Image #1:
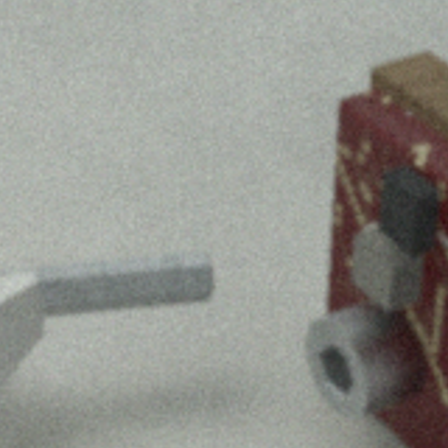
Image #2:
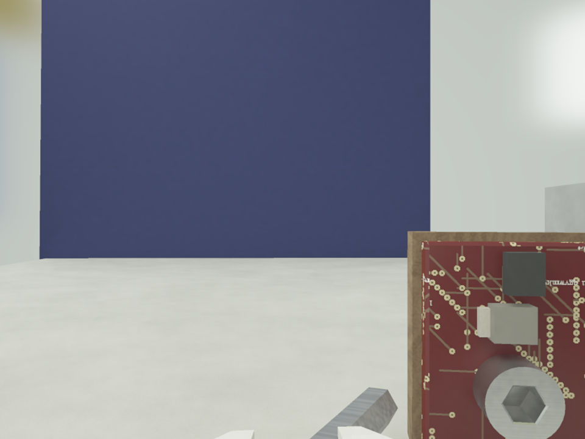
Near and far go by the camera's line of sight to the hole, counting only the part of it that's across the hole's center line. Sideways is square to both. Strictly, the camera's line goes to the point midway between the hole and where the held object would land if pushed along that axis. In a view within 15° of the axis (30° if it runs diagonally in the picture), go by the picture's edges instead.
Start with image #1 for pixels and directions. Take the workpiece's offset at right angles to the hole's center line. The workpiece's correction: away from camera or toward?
Toward the camera.

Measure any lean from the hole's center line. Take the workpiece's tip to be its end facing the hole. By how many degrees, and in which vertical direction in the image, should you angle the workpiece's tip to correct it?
14° up

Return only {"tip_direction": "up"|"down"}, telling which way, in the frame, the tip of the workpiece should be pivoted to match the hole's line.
{"tip_direction": "up"}

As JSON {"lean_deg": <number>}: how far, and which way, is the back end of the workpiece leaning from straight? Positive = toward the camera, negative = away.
{"lean_deg": -15}

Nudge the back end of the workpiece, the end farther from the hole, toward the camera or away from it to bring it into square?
Toward the camera

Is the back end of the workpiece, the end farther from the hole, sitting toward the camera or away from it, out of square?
Away from it

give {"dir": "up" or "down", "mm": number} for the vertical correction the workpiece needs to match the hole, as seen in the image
{"dir": "down", "mm": 22.5}

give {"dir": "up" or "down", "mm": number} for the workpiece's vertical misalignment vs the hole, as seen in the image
{"dir": "up", "mm": 22.5}
